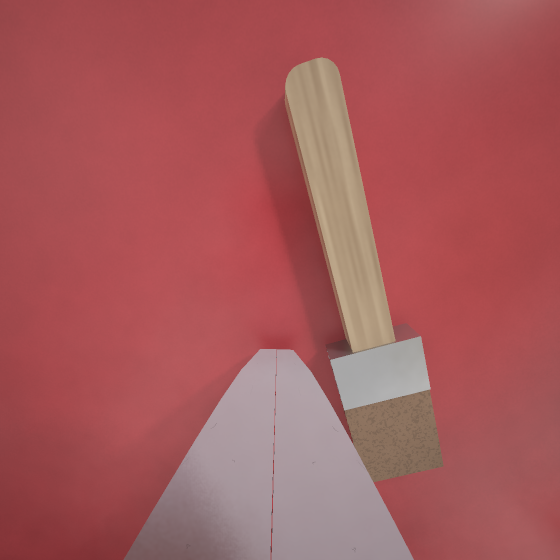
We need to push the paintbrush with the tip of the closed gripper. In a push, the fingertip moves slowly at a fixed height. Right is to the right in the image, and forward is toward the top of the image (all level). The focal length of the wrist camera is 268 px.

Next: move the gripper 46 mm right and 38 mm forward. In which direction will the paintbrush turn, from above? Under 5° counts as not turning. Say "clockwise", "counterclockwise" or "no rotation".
clockwise
